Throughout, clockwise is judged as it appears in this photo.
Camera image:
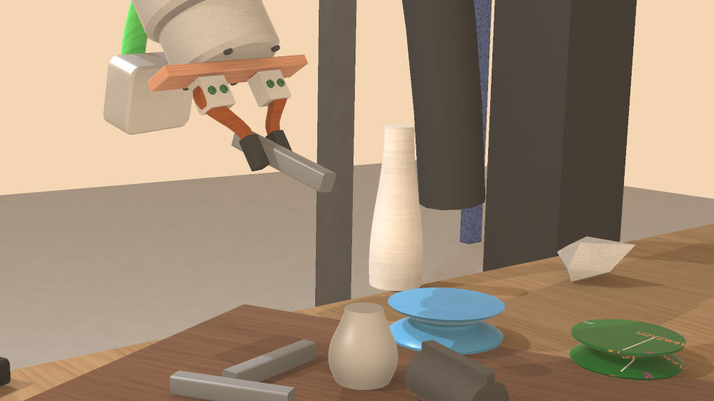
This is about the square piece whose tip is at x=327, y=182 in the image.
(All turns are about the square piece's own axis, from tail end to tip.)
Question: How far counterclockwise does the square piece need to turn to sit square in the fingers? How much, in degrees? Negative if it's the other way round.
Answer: 8
